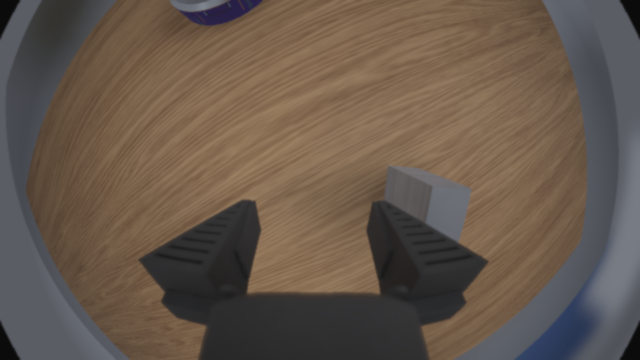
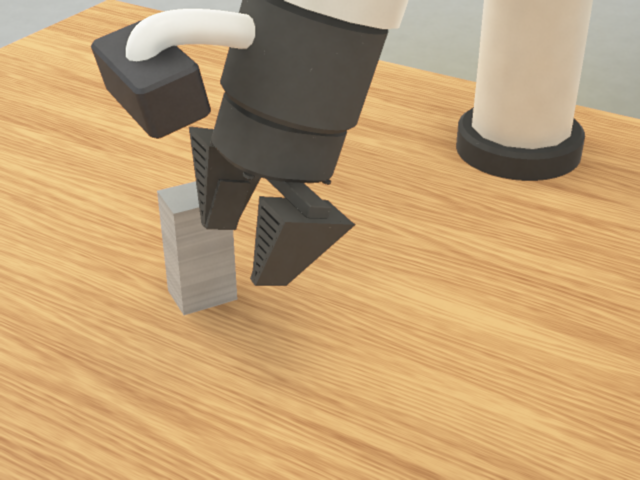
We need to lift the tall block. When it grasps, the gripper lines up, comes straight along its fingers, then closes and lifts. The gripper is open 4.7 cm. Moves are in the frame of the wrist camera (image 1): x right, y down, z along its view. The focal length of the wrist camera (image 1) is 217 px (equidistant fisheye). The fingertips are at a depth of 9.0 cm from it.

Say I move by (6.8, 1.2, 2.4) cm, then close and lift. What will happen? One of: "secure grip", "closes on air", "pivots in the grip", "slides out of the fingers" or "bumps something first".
secure grip

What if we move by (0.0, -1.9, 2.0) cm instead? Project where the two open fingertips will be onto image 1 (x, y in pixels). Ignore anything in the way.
(269, 173) and (360, 174)

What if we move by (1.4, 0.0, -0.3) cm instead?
(289, 217) and (401, 216)
